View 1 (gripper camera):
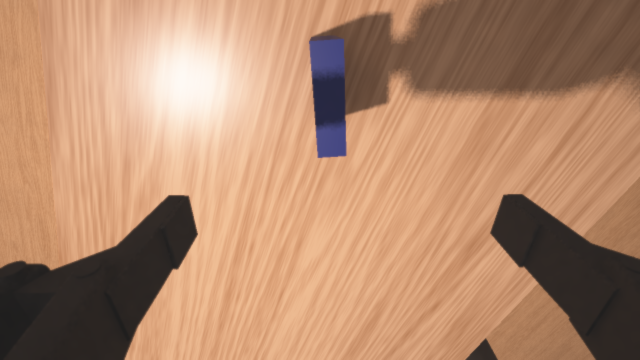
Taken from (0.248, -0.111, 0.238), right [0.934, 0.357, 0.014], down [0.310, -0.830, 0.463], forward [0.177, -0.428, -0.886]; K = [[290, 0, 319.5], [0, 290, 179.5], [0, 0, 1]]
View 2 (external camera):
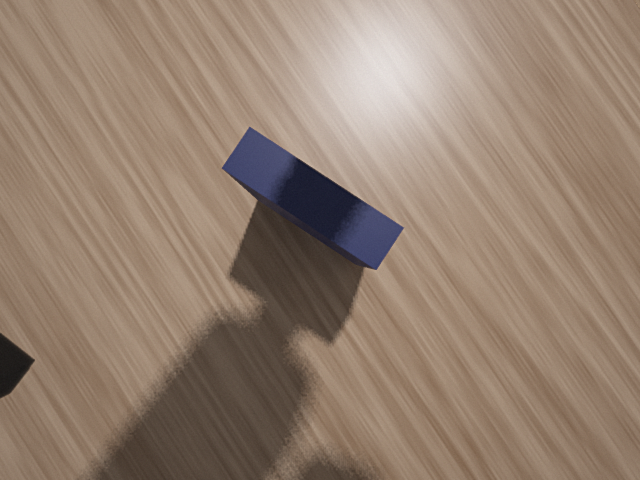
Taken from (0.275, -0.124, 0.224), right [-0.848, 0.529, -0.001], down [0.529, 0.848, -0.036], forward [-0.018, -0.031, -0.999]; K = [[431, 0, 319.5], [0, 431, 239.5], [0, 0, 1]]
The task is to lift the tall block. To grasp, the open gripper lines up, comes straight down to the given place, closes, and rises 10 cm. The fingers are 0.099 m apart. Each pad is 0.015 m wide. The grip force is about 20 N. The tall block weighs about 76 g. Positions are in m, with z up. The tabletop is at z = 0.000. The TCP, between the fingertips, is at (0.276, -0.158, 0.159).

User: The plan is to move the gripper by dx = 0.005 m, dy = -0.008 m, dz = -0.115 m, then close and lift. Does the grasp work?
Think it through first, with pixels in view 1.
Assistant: Open fingertips: (260, 130) and (403, 130)
Their height above the table: 0.044 m
Way in: clear.
The fingers overlap it by 0.038 m from their tips.
Width at the pads: 0.017 m
Once gripped, the pads press on it head-on.
Weight: about 76 g
Center of mass: (326, 89), 0.027 m horizontally from the middle of where it's gripped
The pads can hold that.
Answer: Yes.

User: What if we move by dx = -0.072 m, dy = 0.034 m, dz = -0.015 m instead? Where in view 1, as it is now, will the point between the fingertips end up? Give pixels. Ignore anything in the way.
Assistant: (151, 15)

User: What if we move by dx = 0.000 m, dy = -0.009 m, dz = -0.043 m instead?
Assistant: (329, 177)
